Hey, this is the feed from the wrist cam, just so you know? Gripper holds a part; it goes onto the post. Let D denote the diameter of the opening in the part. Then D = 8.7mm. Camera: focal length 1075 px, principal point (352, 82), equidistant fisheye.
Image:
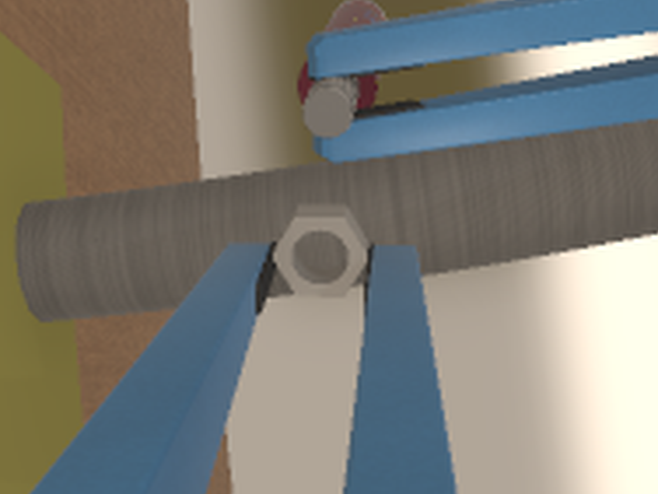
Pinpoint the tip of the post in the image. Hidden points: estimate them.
(327, 114)

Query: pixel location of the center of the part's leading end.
(322, 243)

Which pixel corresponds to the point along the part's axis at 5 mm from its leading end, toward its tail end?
(320, 253)

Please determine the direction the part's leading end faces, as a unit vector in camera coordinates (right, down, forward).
[0.04, -0.17, 0.98]

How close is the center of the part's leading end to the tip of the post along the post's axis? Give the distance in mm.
Can't tell exactly from nearly end-on: about 0 to 13 mm. A side view would settle it.

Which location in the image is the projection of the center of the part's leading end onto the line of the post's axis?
(327, 114)

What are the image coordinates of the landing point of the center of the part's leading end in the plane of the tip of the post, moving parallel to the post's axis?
(323, 242)

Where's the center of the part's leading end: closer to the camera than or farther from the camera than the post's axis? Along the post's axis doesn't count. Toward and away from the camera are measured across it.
Farther

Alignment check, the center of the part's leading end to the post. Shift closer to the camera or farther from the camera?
Closer

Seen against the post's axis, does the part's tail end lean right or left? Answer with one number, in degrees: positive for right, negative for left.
1

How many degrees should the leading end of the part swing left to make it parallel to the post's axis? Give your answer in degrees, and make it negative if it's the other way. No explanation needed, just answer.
-1
